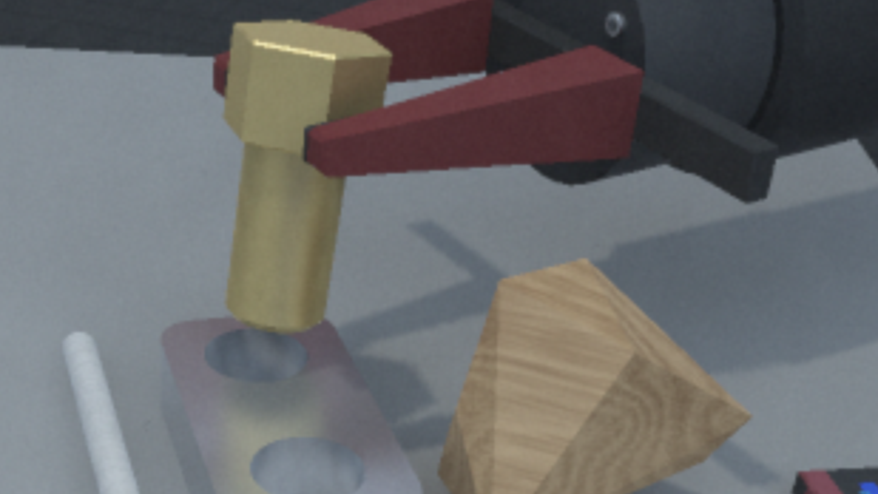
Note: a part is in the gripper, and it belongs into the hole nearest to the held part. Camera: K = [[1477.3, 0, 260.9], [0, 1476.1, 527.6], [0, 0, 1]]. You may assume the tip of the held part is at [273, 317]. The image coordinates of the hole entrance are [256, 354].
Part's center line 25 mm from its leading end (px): [289, 203]
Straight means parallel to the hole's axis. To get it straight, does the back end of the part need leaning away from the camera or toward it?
Toward the camera
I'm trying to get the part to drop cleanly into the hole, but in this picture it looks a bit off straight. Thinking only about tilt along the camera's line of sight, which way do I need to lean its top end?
Toward the camera
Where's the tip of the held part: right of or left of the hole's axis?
Right
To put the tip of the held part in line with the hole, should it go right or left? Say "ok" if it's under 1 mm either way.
Left
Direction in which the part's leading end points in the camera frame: [-0.12, 0.87, 0.49]
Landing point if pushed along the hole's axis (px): [272, 351]
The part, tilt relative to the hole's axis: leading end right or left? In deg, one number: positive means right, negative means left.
-5
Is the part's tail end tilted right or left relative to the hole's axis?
Right
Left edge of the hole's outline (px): [204, 352]
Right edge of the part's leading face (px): [314, 322]
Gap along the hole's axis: 9 mm
